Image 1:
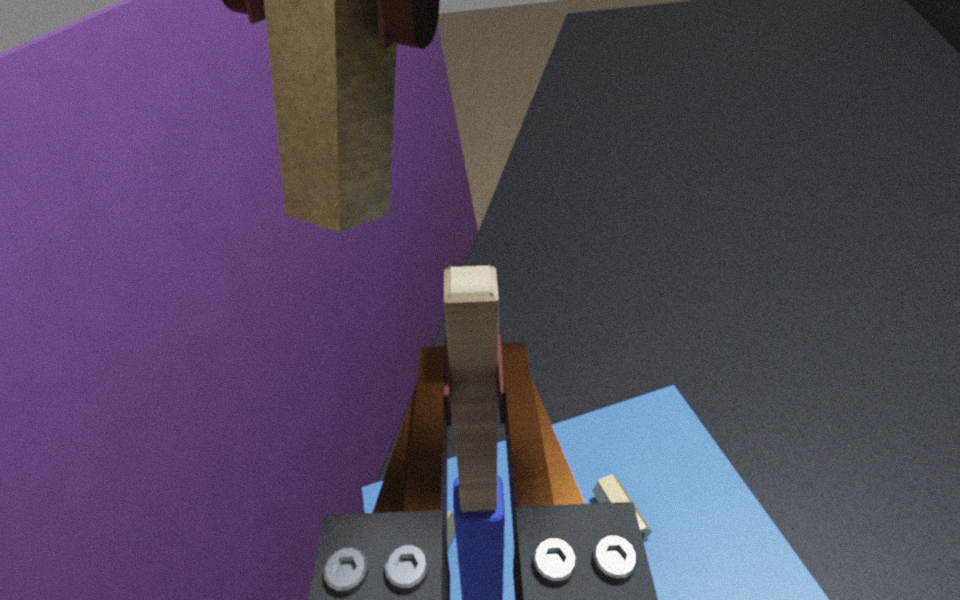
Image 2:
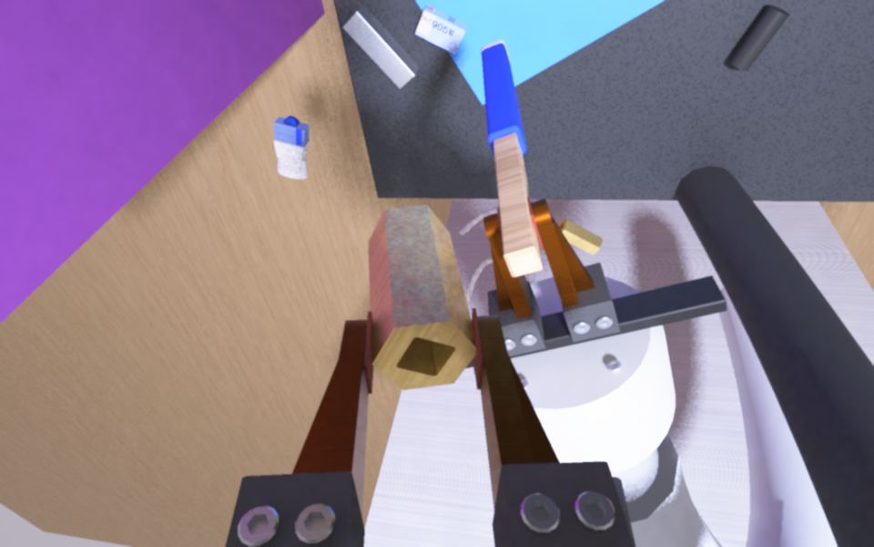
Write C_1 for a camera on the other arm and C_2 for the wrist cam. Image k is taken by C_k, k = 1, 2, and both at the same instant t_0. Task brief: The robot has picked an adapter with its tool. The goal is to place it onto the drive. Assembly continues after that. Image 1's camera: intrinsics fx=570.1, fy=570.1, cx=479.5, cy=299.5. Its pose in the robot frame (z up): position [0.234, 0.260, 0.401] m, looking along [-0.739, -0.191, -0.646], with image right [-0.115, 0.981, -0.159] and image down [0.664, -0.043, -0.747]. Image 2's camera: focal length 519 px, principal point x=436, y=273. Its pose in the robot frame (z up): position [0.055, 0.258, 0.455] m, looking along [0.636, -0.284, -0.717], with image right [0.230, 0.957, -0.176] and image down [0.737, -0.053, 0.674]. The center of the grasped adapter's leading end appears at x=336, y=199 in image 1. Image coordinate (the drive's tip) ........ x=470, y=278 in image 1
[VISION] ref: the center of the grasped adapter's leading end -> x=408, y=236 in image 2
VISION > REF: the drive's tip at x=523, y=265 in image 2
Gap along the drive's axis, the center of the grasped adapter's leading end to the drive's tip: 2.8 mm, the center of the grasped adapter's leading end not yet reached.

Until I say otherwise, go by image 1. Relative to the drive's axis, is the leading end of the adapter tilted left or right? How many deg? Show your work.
Leading end at x=336, y=199
30 mm back along its center line: x=332, y=49
If it were straight, that would be at x=304, y=46
The difference has a component of 28.7 px right
At about 6.05 px/mm, that's 28.7 / 6.05 = 4.7 mm
Its rear end leans asin(4.7 / 30) = 9° that way, so its leading end points left
Answer: Left, 9°
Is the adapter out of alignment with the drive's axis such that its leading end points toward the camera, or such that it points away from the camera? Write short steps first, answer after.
If it were straight, the adapter would be seen about 59° from end-on
It's seen about 56° from end-on
Its rear end leans 59 - 56 = 3° toward the camera, so its leading end points away from the camera
Answer: Away
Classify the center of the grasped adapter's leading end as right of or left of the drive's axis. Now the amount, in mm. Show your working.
Leading end at x=336, y=199, drive at x=470, y=278
Gap along the axis ≈ 2.8 mm
Pushed straight on, it lands at x=339, y=211
Its miss has a component of 119.8 px left
Scale that way ≈ 5.24 px/mm
Offset = 119.8 / 5.24 = 22.9 mm
Answer: Left, 22.9 mm
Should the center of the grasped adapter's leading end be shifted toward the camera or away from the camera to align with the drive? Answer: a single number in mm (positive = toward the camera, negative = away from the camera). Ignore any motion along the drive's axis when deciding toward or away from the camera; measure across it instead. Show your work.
Image 1: leading end at x=336, y=199, drive at x=470, y=278
Image 2: leading end at x=408, y=236, drive at x=523, y=265
Let g be the gap along the axis, d the offset away from image 1's camera, and s the offset to the right in image 1
s ≈ -22.9 mm
In image 1 it looks 17.1 mm out along the axis: 0.77 g + 0.63 d + 0.09 s = 17.1
In image 2 it looks -12.1 mm out along the axis: 0.65 g - 0.72 d - 0.24 s = -12.1
Solving: g = 2.8 mm, d = 27.0 mm
Answer: 27.0
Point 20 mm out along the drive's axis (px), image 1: x=466, y=178
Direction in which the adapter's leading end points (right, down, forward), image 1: [-0.15, 0.73, 0.67]
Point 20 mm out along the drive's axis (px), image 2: x=530, y=313
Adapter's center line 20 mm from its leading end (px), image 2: x=415, y=282
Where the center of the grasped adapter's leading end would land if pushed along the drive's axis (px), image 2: x=409, y=230
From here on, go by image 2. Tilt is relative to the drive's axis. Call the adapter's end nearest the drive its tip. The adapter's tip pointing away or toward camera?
away
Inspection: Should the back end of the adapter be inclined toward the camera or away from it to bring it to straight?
The back end should be inclined 2° away from the camera.
